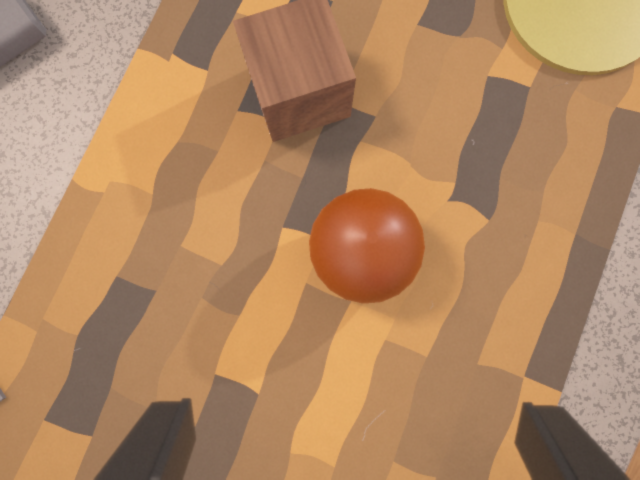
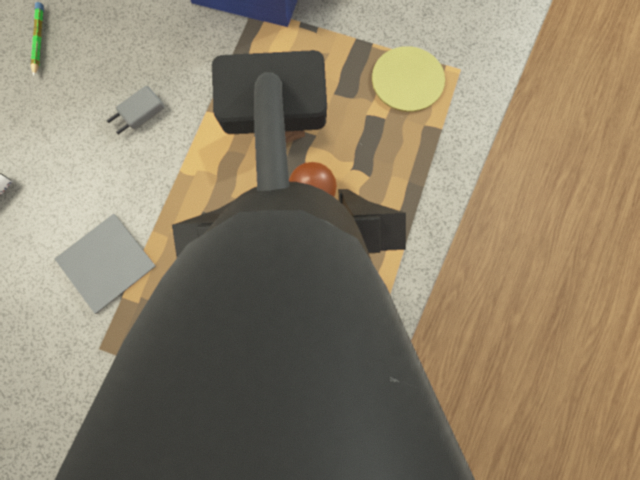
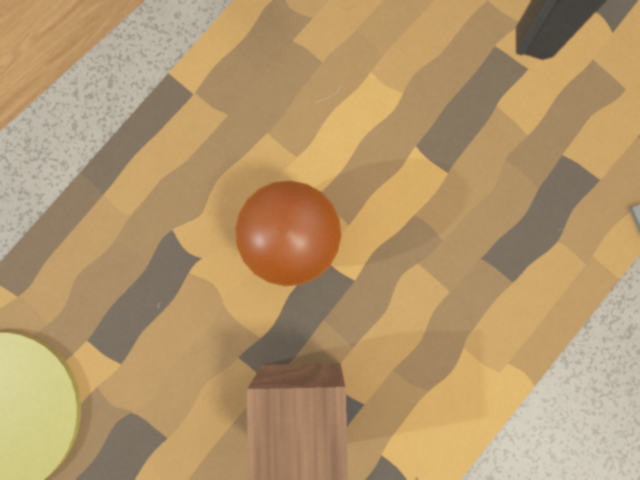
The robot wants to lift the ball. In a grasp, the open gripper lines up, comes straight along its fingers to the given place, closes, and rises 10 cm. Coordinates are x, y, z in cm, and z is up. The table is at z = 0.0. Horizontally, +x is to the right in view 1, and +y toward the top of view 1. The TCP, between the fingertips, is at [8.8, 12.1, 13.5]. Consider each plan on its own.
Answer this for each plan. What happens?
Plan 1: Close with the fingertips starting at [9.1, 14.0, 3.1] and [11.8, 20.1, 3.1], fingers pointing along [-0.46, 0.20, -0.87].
It's held firmly, and lifts cleanly.
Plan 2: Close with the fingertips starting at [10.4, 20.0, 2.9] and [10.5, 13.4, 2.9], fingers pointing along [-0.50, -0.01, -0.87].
It's held firmly, and lifts cleanly.
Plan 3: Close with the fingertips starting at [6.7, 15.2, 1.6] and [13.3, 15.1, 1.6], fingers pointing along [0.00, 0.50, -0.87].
It slips out as the fingers close.
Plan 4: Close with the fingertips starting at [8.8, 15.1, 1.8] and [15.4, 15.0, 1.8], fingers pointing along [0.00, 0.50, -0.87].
A finger hits the ball on the way in.
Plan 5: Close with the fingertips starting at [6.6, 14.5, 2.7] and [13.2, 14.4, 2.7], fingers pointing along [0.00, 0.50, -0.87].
It slips out as the fingers close.
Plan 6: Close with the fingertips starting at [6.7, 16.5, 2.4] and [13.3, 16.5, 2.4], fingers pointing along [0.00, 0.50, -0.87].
It's held firmly, and lifts cleanly.
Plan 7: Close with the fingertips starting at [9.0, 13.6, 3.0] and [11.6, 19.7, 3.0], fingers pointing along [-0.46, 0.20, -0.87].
It's held firmly, and lifts cleanly.
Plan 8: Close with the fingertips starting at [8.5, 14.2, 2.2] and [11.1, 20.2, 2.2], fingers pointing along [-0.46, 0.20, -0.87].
It's held firmly, and lifts cleanly.
